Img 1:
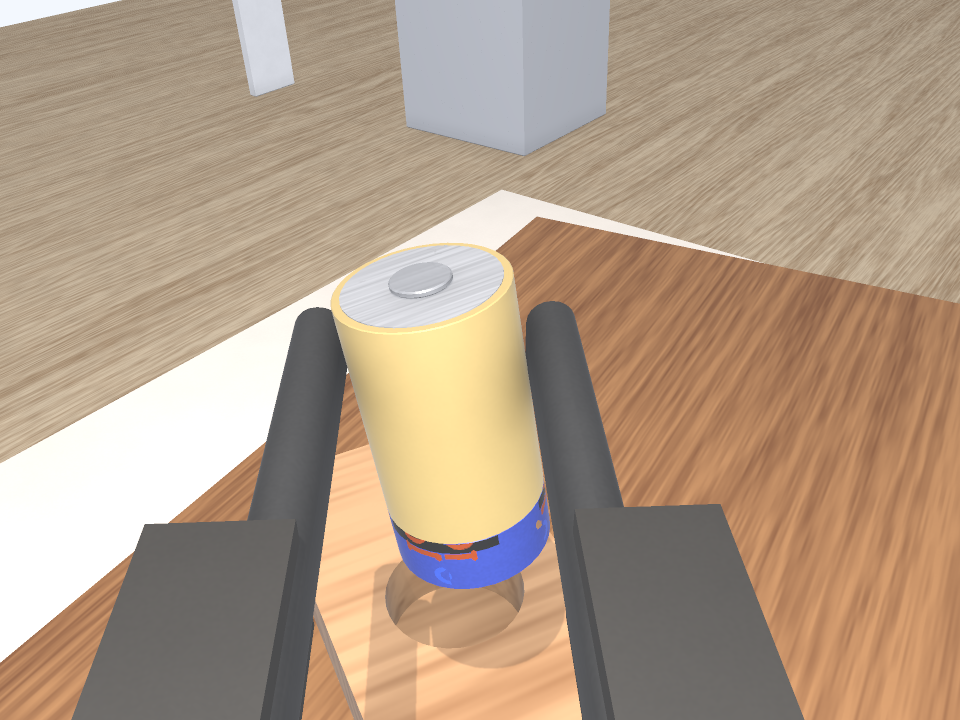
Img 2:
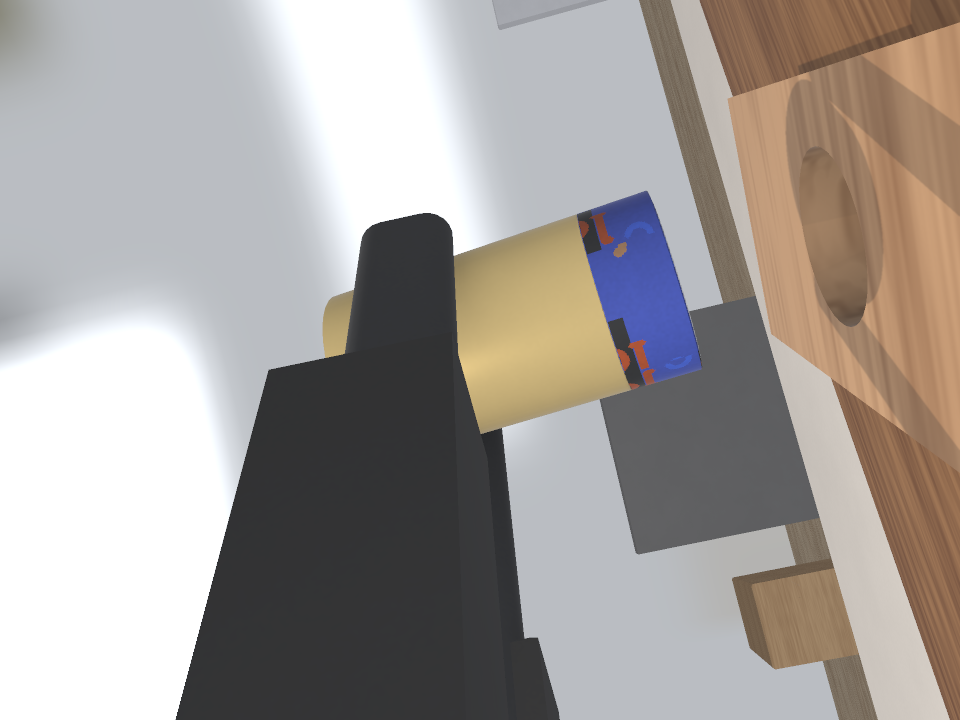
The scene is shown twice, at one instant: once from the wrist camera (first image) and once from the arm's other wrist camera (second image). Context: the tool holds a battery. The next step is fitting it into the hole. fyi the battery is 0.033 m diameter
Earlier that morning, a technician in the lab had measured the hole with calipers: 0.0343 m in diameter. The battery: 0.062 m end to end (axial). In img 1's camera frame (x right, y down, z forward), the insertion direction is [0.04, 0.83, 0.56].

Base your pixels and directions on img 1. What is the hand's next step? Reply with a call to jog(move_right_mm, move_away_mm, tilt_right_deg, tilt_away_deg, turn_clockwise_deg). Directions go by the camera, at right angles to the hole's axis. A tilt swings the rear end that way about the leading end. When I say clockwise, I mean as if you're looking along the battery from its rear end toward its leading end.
jog(-5.5, 11.1, 6, -2, 0)

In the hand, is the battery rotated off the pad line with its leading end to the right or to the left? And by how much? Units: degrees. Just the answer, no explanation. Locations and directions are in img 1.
8.4° right

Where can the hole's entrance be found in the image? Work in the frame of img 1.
x=454, y=589

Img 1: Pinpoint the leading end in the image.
x=474, y=531

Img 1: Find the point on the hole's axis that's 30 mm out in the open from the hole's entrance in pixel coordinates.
x=446, y=500

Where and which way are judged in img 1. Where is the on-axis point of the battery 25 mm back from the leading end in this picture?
x=454, y=440

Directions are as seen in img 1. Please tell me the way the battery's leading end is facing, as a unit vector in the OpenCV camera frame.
[0.15, 0.83, 0.54]

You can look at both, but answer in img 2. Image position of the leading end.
x=675, y=279

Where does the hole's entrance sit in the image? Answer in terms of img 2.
x=830, y=237

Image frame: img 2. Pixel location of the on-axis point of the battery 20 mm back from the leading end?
x=567, y=313

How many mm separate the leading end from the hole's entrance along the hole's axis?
31 mm

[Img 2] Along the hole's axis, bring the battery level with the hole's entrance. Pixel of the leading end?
x=853, y=237

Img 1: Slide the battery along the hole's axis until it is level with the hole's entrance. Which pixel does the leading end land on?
x=480, y=624
